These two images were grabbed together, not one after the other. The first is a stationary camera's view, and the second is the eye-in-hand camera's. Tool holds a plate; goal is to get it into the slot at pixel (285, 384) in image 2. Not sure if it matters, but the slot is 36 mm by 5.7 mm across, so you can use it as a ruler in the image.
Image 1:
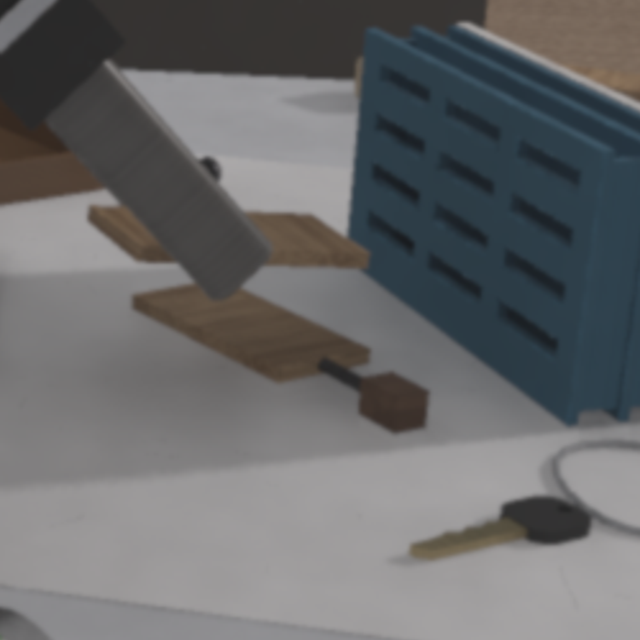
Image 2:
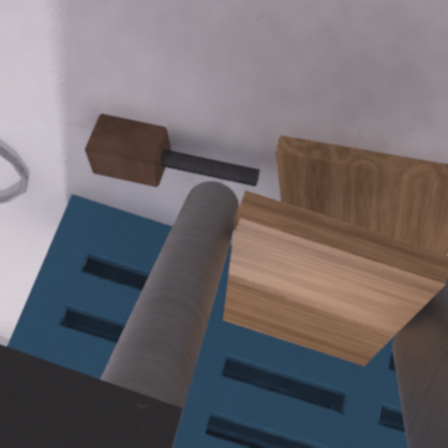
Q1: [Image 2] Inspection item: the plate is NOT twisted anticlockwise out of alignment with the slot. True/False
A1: True
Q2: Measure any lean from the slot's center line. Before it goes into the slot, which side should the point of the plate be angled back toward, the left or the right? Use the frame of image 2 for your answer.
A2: It should be angled back toward the left.
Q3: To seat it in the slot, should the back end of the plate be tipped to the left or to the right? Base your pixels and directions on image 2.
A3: right
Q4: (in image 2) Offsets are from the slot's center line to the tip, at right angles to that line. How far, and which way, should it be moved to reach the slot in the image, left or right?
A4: 7.4 mm right
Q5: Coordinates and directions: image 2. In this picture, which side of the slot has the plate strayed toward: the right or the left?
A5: It has strayed toward the left.
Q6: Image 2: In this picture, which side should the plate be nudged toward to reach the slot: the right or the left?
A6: It should be nudged toward the right.
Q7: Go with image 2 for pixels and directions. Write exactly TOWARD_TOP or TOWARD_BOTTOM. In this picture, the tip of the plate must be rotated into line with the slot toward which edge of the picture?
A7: TOWARD_BOTTOM
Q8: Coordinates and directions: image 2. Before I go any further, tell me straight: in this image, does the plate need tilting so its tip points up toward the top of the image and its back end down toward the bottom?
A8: No
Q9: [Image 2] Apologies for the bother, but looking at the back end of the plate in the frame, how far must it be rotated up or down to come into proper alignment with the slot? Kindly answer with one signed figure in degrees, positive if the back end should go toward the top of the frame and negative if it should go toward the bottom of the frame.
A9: +5°
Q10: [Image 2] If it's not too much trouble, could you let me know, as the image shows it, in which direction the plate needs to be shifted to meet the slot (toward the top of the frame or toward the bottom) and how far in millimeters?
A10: Toward the bottom of the frame, 1.2 mm
